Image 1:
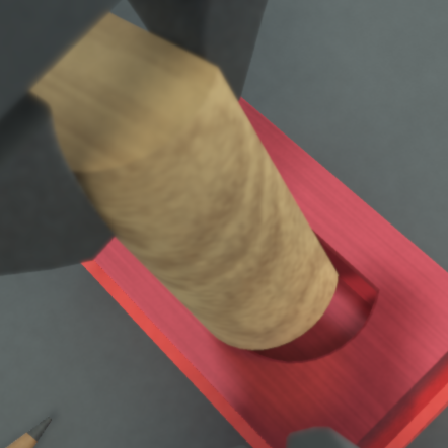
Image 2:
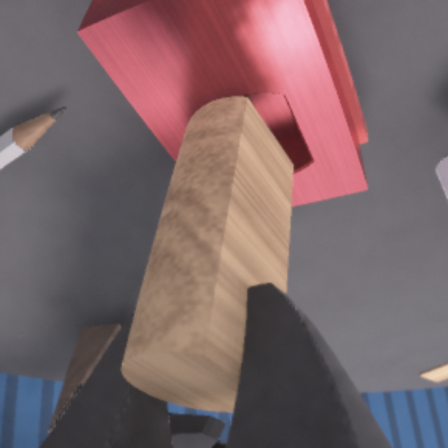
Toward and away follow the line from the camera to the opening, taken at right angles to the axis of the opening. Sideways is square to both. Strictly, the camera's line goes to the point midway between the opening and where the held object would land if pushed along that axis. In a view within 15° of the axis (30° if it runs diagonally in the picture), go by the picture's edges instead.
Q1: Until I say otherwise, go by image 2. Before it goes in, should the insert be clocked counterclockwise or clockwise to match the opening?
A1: clockwise
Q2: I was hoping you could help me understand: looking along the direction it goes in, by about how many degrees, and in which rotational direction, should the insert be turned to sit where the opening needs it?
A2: 8.7° clockwise
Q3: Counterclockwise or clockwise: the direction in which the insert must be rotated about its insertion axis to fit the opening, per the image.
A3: clockwise
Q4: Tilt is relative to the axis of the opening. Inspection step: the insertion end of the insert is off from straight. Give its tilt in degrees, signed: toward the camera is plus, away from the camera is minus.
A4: -5.8°
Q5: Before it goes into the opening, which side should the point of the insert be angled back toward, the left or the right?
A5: It should be angled back toward the left.
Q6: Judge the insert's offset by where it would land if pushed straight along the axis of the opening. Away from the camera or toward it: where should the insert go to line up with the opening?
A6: Away from it
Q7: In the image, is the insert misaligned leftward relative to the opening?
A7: Yes
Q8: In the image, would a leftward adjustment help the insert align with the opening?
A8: No
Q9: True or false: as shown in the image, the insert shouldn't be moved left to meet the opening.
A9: True
